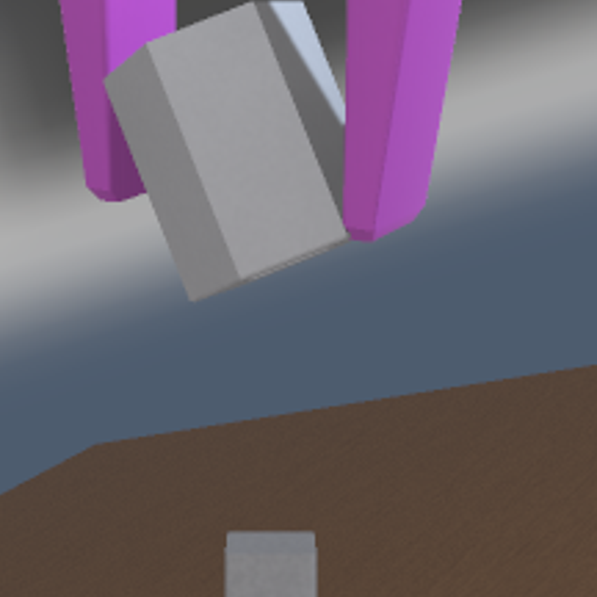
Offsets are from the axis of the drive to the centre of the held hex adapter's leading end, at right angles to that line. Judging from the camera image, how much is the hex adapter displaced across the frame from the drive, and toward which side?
2.2 mm toward the right
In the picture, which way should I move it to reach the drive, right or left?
left
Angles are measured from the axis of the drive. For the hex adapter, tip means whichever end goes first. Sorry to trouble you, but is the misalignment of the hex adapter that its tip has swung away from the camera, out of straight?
No
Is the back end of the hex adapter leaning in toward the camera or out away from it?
away
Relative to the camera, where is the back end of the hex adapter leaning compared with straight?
Away from the camera
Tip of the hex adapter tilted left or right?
Right
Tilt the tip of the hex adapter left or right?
Left
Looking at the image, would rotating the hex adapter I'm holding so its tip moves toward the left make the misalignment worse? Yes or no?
No
